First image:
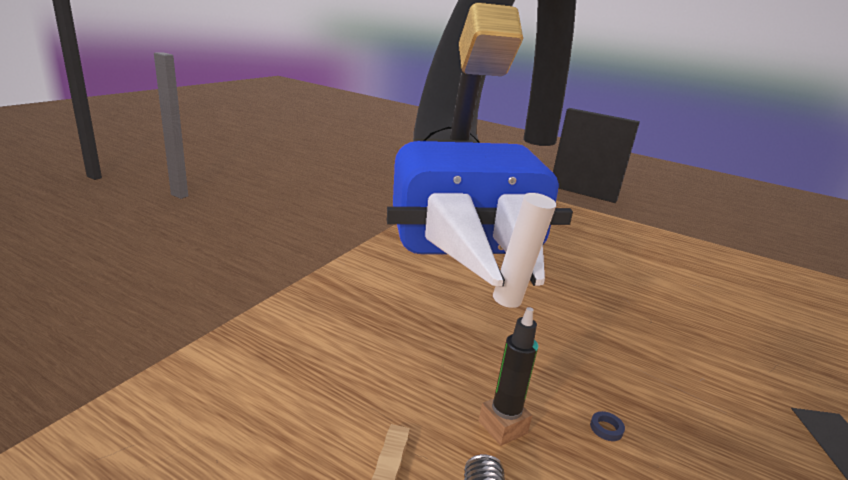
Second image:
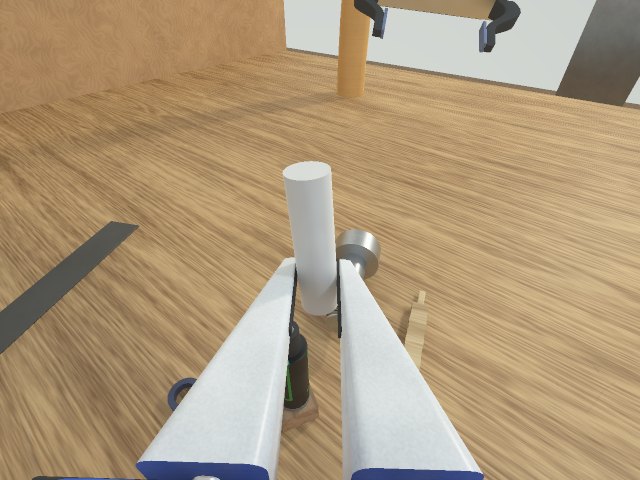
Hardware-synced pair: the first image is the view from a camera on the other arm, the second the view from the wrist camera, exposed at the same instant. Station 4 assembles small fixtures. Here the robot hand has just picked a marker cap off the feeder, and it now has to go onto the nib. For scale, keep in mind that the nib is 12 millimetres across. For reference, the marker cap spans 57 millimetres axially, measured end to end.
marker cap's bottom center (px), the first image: [507, 298]
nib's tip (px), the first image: [529, 309]
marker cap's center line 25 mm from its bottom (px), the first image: [520, 258]
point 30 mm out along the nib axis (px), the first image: [541, 259]
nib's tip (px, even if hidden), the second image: [285, 317]
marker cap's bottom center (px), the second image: [320, 302]
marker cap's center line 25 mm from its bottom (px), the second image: [315, 252]
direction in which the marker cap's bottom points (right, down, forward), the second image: [0.07, 0.82, 0.57]
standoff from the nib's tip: 7.6 mm
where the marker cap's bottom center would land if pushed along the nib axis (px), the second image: [320, 313]
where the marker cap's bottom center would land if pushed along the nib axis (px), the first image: [504, 311]
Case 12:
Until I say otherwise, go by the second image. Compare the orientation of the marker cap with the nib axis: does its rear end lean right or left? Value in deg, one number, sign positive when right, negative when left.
-4
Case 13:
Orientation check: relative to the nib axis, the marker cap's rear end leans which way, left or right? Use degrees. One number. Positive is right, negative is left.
-4
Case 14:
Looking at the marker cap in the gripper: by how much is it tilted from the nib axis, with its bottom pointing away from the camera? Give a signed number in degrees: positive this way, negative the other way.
-6
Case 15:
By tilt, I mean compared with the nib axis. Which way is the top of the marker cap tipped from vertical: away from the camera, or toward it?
away
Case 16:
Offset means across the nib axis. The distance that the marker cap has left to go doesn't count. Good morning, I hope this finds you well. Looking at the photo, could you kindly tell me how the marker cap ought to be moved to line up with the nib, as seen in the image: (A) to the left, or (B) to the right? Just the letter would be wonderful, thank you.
A
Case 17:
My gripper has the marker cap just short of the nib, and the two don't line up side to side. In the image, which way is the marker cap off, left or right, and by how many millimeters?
Right, 14.6 mm
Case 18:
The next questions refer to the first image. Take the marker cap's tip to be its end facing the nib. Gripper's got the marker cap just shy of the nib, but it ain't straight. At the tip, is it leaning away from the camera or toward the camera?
Away
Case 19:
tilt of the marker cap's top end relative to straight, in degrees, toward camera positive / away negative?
+3°
